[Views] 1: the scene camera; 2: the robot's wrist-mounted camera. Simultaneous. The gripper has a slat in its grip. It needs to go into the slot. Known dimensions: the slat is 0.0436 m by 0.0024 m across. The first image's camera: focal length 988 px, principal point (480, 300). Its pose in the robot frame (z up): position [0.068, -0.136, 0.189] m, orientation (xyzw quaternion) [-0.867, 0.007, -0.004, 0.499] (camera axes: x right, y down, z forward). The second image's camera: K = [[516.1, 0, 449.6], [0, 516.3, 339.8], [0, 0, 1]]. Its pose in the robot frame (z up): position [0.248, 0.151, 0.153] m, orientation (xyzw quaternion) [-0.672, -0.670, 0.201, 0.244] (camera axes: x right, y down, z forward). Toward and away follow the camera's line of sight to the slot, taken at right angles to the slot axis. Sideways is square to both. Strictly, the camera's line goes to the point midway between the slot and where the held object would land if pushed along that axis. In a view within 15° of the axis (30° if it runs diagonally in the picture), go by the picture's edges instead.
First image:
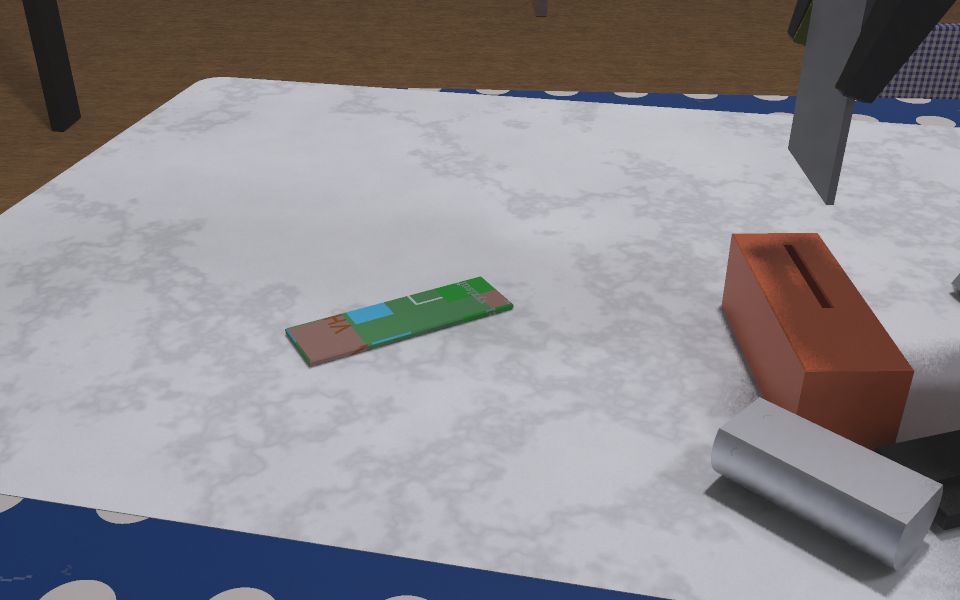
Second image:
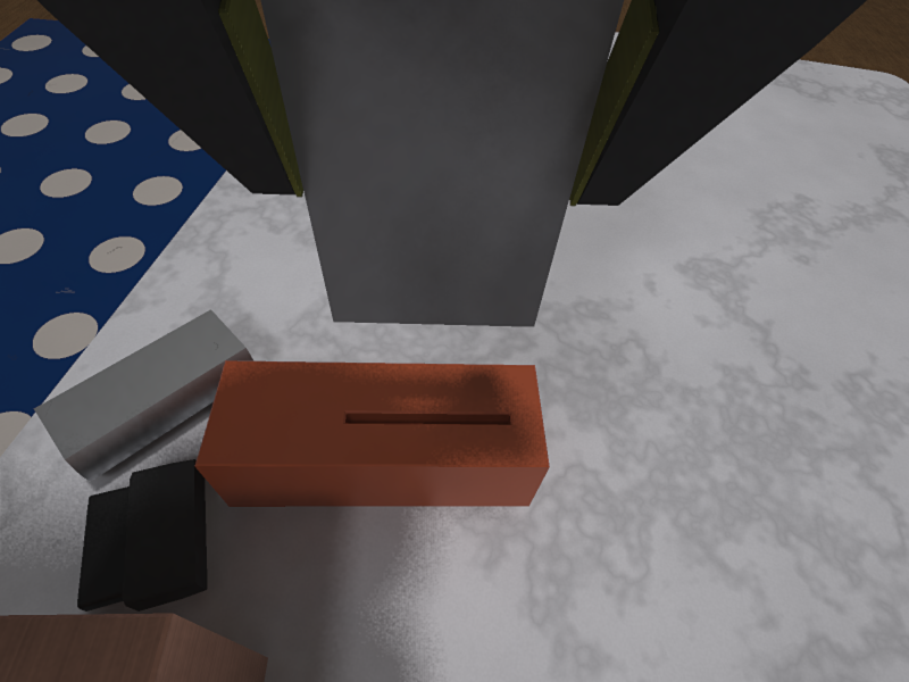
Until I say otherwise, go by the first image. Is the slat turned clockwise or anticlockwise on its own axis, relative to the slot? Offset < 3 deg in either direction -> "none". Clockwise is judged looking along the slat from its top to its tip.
none
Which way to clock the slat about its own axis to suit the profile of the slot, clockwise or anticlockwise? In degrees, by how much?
1 deg anticlockwise
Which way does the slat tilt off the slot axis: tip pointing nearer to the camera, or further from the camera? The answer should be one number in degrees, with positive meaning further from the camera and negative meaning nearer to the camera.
1
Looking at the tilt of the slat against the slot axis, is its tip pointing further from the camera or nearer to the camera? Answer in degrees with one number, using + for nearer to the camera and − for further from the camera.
-1
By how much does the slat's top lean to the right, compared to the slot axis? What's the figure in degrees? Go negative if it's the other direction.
0
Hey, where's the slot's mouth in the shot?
(806, 273)
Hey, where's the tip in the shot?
(809, 175)
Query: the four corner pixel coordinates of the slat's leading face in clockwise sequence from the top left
(787, 149), (794, 149), (833, 205), (825, 205)
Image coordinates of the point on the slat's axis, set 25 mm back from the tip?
(823, 100)
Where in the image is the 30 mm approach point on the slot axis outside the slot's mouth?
(822, 191)
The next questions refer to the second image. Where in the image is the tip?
(434, 320)
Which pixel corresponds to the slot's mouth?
(428, 417)
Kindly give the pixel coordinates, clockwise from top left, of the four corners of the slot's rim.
(346, 412), (510, 413), (511, 423), (345, 422)
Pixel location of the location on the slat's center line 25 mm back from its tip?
(436, 233)
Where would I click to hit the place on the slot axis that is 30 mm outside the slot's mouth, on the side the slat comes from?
(432, 353)
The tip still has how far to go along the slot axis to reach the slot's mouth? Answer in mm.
35.3 mm
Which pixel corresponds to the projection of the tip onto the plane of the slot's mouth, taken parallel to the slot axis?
(430, 401)
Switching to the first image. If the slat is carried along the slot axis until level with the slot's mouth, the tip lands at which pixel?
(791, 273)
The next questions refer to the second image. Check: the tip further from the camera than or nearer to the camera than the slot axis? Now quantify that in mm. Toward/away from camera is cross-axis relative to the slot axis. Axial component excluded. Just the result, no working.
4.9 mm further
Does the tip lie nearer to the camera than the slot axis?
no
